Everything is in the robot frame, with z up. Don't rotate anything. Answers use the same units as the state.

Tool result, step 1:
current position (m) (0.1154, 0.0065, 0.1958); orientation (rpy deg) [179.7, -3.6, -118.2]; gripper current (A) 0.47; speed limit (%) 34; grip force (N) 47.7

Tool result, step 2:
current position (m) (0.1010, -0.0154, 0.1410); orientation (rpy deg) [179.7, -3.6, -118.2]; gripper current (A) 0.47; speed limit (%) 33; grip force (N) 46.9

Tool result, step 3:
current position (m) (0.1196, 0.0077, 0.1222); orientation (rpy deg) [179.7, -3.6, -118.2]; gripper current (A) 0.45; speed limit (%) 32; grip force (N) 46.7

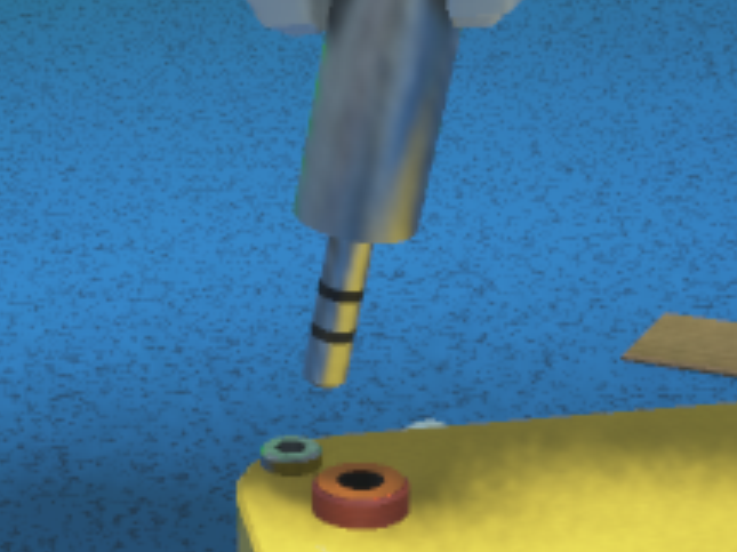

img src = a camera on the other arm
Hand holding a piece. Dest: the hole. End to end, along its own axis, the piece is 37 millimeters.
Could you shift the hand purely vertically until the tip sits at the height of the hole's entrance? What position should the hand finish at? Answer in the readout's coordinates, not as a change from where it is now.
(0.1196, 0.0077, 0.1136)
